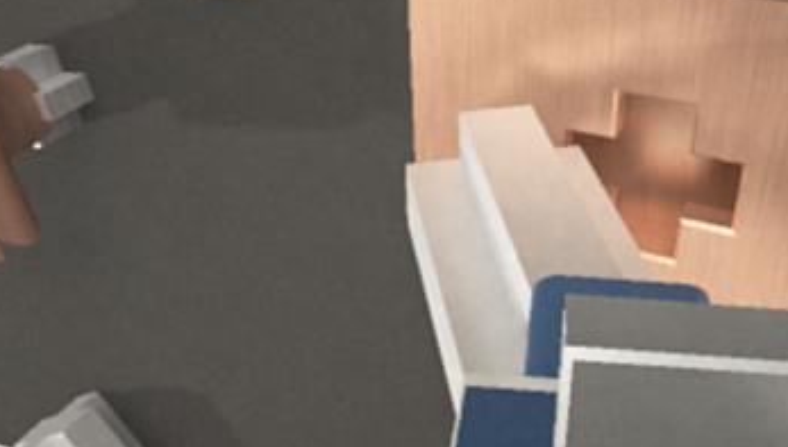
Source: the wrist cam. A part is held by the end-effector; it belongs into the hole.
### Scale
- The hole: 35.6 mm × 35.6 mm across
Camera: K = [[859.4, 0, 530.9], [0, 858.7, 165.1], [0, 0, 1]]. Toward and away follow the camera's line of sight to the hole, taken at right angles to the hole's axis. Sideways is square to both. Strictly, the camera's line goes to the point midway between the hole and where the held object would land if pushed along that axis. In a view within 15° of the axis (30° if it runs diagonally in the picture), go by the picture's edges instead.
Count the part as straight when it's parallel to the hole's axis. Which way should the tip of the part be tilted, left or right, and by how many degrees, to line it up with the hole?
Right, 33 degrees

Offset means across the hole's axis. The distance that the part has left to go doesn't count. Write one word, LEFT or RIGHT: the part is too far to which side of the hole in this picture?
LEFT

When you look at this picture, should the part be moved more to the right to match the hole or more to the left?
right

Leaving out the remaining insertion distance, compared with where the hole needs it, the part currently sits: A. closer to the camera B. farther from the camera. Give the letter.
B
